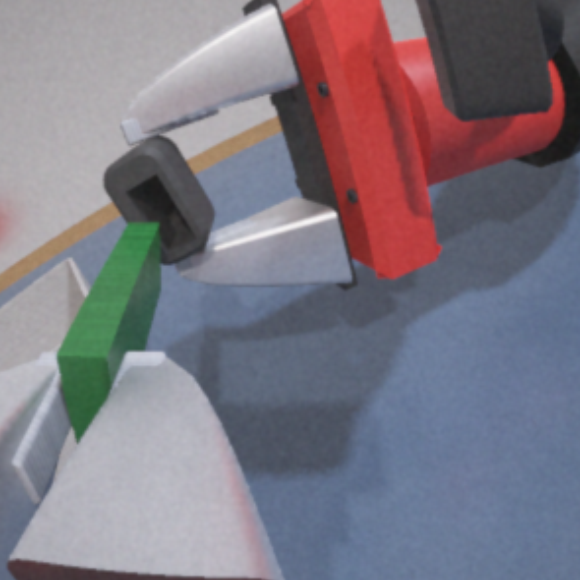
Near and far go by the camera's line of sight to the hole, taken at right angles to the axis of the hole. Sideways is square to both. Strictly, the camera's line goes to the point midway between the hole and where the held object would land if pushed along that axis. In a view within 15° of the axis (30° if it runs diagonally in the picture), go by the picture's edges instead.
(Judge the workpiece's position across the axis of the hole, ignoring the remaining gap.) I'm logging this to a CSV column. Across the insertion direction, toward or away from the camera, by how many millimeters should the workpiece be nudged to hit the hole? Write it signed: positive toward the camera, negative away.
12.6
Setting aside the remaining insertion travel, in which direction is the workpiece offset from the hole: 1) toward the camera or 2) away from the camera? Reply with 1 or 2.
2
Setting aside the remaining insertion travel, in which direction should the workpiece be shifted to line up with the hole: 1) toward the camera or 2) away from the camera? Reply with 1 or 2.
1
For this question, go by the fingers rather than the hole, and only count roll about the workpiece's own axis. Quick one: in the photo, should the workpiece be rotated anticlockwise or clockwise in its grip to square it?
It should be rotated anticlockwise in its grip.
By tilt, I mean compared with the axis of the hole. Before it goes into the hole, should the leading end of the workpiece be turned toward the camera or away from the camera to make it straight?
toward
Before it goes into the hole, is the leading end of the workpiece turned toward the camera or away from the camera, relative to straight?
away
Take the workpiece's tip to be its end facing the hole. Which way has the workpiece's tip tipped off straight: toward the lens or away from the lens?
Away from the lens, by 2°.
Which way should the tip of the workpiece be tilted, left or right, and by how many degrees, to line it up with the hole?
Right, 2 degrees
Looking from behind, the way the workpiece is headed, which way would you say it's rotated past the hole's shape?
Clockwise.
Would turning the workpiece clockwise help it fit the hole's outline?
No.
